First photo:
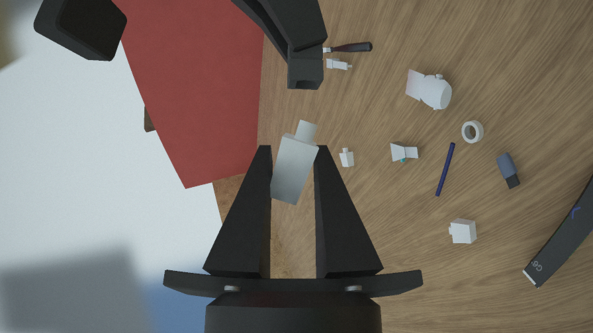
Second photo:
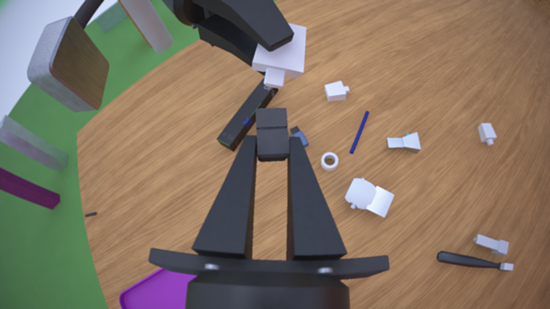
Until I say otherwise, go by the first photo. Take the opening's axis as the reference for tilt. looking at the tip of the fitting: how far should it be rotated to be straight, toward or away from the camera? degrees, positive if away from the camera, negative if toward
+11°

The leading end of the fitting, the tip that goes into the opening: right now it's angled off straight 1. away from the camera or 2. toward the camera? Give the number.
2

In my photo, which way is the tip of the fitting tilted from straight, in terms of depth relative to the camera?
Toward the camera

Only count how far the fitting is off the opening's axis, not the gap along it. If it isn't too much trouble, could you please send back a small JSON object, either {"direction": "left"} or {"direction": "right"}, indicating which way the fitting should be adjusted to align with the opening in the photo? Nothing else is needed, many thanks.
{"direction": "left"}

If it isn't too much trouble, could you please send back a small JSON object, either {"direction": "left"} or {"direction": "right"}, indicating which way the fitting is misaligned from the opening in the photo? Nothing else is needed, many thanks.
{"direction": "right"}

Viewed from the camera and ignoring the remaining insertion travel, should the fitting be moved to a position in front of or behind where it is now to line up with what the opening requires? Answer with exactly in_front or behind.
in_front

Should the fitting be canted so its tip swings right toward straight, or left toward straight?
Left

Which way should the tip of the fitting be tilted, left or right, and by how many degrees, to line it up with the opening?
Left, 18 degrees
